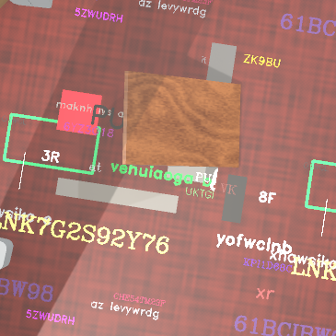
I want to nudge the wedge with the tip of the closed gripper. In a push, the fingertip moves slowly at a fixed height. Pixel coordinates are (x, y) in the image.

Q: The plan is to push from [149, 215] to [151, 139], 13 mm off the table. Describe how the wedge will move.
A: It slides, and turns clockwise by about 20° (seen from above).
